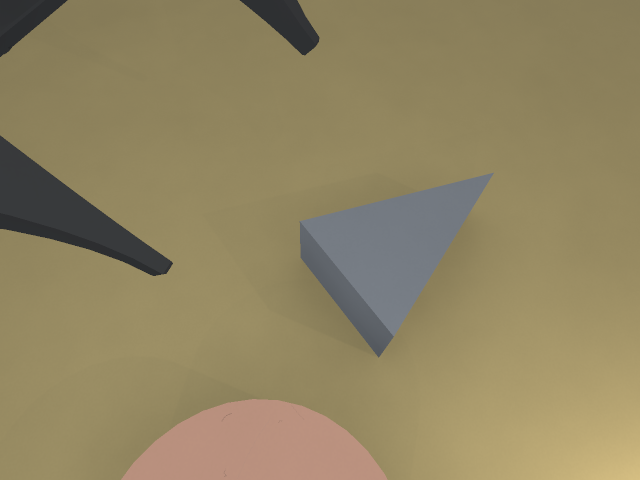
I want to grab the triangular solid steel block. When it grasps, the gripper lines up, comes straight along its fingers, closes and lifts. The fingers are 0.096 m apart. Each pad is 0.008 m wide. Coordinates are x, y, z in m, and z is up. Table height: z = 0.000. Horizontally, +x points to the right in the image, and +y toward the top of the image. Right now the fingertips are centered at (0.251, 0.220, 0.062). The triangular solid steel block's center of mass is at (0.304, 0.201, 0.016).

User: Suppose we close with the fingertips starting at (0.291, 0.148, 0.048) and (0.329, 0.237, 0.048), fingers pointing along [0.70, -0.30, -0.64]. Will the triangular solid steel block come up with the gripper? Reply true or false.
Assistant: false
